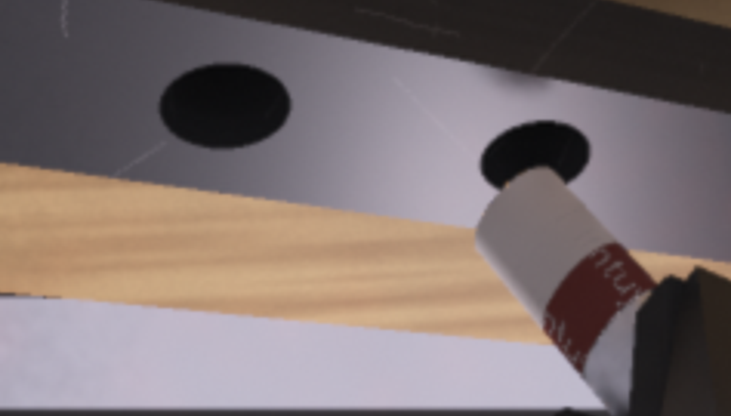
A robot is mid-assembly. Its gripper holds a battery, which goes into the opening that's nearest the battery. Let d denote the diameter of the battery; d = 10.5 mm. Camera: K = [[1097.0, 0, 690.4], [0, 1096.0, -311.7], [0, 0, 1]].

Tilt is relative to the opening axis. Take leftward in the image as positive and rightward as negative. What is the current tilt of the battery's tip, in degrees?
32°
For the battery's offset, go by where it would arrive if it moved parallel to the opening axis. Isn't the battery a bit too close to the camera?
Yes
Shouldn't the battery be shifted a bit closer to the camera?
No
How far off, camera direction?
4.9 mm too close to the camera.
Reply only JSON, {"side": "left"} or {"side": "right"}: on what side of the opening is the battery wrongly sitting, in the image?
{"side": "left"}
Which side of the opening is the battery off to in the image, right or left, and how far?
Left, 2.7 mm
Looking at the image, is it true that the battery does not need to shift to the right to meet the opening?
No
